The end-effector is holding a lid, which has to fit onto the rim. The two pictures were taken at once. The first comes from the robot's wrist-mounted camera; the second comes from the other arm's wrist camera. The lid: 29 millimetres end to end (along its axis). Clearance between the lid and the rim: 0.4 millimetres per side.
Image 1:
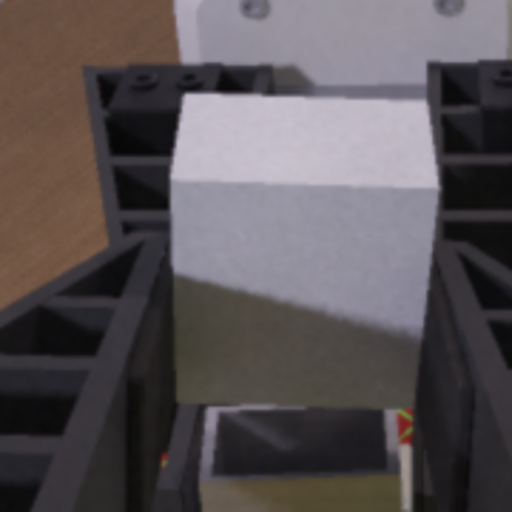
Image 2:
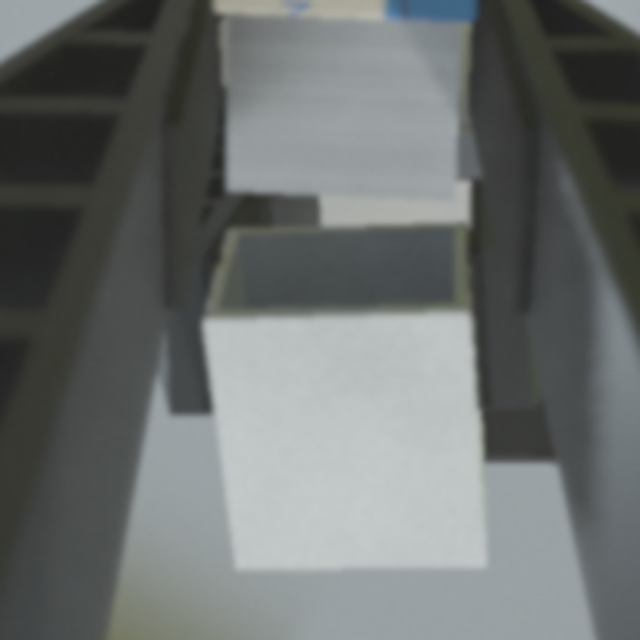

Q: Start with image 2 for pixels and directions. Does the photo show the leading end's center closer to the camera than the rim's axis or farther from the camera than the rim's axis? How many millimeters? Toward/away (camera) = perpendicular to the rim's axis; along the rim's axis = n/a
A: closer, 3.3 mm
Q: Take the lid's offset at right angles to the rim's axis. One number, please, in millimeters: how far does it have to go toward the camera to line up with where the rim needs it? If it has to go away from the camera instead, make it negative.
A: -3.3 mm
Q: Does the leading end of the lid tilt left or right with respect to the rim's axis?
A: left
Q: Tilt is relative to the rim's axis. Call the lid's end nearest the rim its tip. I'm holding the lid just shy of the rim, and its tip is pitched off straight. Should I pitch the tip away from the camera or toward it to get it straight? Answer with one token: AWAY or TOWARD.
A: AWAY
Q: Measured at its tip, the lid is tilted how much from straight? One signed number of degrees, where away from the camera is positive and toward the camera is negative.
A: -5°
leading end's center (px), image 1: [296, 357]
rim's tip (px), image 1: [300, 439]
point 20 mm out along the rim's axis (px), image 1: [288, 290]
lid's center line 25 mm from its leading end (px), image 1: [304, 170]
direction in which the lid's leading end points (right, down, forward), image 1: [-0.04, 0.84, 0.54]
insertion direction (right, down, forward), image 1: [0.06, 0.88, 0.46]
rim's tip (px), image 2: [344, 168]
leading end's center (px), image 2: [340, 266]
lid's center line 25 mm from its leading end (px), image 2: [361, 479]
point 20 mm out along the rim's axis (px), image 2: [341, 353]
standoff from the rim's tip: 8.7 mm
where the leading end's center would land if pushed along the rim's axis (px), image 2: [342, 183]
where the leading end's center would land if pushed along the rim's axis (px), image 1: [300, 419]
